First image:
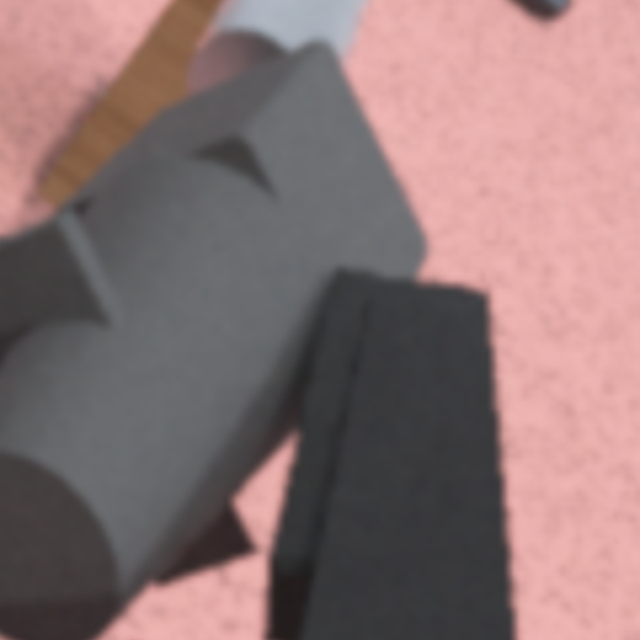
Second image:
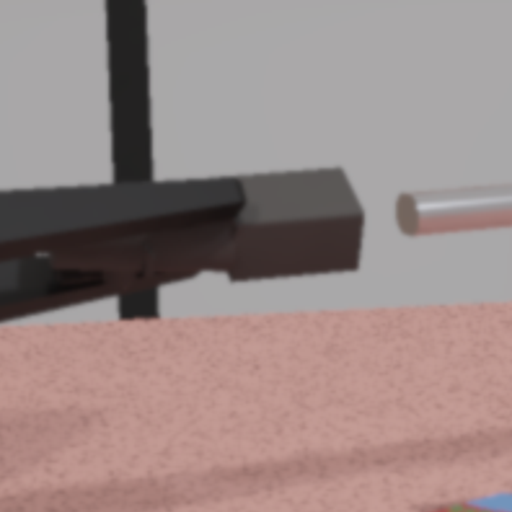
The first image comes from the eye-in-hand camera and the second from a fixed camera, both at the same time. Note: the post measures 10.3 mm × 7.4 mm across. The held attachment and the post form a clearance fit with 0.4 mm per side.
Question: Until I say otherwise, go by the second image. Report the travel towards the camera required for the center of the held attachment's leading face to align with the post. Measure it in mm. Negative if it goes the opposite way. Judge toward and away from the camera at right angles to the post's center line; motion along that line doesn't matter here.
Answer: -4.1
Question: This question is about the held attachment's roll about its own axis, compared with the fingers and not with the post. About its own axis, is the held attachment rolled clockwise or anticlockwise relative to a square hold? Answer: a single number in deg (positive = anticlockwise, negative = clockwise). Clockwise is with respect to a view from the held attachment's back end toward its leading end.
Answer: 31
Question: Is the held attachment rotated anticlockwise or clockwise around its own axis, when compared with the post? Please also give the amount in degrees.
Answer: Clockwise, 28 deg
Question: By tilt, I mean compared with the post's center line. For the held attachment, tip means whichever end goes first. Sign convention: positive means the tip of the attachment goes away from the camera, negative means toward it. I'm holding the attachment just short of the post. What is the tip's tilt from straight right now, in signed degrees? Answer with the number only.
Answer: -6
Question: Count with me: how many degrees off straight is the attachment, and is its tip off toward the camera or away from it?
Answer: 6 degrees, toward the camera.
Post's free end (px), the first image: (259, 93)
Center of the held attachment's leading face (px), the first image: (294, 181)
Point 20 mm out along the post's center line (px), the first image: (214, 197)
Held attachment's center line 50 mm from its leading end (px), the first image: (32, 541)
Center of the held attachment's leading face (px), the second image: (350, 218)
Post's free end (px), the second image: (407, 214)
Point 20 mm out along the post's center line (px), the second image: (300, 224)
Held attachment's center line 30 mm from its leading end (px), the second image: (177, 233)
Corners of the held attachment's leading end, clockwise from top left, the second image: (341, 164), (366, 213), (359, 272), (335, 223)
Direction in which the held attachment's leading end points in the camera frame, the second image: [0.94, -0.06, 0.34]
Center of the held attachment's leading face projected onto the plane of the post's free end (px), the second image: (416, 212)
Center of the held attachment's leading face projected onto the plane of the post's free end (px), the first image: (315, 118)
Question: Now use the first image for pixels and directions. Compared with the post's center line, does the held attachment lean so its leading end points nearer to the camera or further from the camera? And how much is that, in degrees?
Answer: Further, 1 deg
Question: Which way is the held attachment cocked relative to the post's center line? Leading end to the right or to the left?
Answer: Right
